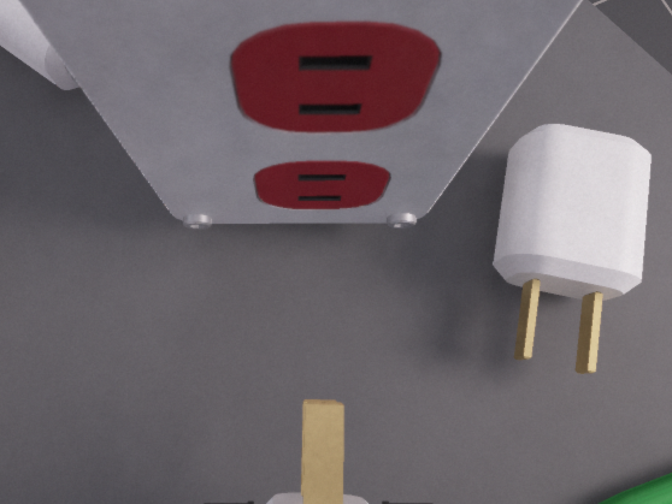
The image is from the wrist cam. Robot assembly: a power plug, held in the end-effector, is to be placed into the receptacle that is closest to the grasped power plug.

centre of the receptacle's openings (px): [320, 188]
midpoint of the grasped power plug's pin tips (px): [322, 400]
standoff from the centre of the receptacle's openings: 37.5 mm
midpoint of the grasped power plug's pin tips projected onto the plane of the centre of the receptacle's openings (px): [319, 194]
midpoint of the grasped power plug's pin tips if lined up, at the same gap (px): [324, 401]

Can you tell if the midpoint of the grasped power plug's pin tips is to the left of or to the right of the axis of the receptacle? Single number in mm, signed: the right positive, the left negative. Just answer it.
-0.3

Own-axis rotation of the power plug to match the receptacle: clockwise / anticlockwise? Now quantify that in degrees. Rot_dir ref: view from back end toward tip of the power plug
1.1° anticlockwise

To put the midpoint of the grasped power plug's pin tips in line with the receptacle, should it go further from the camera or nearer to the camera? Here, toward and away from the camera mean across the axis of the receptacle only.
nearer

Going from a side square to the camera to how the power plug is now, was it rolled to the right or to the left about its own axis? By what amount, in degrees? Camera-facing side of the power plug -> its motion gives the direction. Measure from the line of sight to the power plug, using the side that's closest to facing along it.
3.2° right

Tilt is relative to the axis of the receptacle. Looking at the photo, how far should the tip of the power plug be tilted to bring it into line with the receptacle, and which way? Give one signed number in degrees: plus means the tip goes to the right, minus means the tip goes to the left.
-1.8°

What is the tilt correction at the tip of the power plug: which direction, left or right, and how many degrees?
Left, 1.8°
